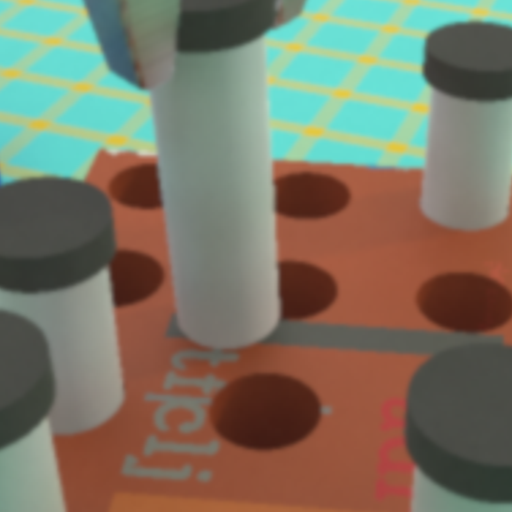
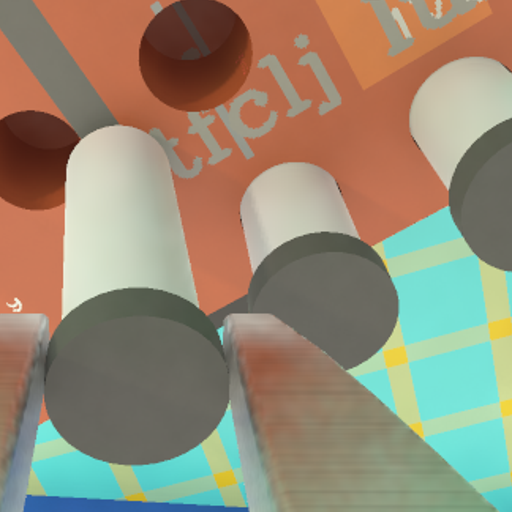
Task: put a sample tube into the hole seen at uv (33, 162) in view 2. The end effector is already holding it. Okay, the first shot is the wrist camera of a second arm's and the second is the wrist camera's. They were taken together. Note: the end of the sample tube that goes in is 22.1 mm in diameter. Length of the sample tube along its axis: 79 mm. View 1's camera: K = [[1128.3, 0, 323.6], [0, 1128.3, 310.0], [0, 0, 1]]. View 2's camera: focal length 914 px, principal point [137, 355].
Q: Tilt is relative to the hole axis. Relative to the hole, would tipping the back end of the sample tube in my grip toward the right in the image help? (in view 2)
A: No
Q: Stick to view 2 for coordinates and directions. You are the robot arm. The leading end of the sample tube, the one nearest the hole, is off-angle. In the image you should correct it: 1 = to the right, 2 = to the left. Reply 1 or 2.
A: 1
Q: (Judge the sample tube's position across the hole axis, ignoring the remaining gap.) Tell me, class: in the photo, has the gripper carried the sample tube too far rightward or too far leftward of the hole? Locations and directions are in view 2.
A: It has carried it too far rightward.
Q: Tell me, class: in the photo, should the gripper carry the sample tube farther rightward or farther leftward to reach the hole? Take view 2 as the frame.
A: It should carry it farther leftward.
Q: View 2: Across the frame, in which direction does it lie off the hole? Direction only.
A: right
